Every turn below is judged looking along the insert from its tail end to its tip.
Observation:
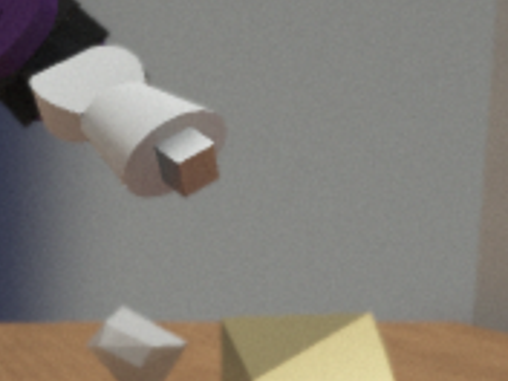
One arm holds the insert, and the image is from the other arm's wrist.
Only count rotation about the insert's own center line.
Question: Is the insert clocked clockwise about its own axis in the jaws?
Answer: No
